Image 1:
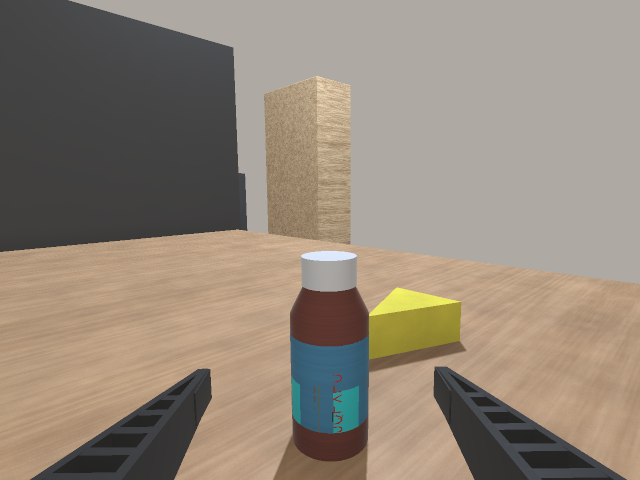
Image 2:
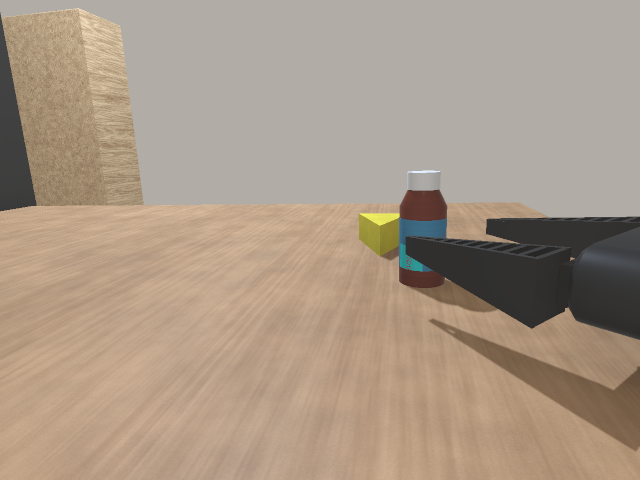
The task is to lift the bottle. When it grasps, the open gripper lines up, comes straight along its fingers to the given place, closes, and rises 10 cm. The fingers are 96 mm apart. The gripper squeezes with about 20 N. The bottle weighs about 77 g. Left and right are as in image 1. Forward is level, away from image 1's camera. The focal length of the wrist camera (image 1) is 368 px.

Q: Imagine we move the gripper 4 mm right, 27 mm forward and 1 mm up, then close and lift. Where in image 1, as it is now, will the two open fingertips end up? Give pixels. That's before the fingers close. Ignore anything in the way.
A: (234, 353) and (425, 351)

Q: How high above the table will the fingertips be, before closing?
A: 49 mm

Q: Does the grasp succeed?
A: Yes.
